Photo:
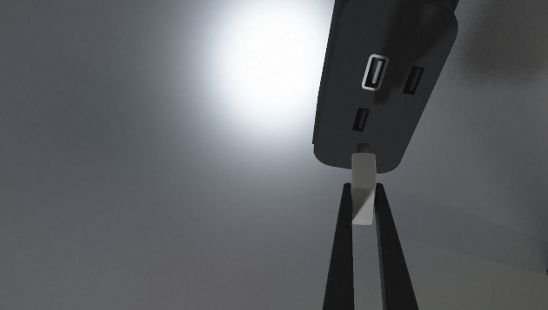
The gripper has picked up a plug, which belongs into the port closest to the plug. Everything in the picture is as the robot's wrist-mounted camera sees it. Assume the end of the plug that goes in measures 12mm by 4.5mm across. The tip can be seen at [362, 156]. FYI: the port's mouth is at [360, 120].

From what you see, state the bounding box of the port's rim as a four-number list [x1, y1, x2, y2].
[352, 107, 369, 132]

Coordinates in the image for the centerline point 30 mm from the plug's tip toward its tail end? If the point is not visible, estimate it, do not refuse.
[363, 204]

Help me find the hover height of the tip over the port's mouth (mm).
22.1 mm

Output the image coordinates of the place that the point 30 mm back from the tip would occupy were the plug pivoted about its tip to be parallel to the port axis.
[363, 218]

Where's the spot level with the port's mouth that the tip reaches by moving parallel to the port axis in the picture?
[361, 121]

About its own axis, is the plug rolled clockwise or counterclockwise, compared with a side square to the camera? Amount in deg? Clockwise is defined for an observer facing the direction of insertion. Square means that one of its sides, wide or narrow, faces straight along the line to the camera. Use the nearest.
clockwise, 3°

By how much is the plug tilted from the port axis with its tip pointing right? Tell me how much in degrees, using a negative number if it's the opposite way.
0

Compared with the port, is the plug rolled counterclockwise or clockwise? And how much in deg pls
counterclockwise, 11°

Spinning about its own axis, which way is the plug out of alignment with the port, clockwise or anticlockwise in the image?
It's out anticlockwise.

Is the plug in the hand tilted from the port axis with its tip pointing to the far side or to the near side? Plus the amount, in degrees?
far side, 12°

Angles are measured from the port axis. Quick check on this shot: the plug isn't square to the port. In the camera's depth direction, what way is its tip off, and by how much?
Away from the camera, 12°

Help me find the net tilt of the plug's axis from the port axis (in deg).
12°
